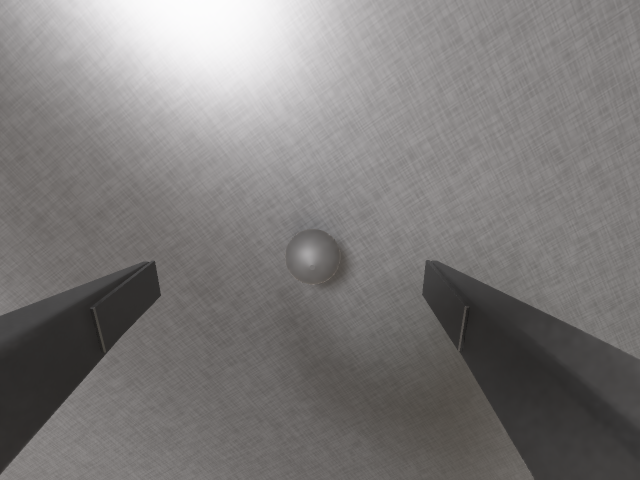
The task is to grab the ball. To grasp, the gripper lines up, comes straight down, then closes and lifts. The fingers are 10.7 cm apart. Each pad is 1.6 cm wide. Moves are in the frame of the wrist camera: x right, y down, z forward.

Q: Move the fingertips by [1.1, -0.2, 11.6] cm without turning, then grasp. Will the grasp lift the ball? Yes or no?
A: Yes
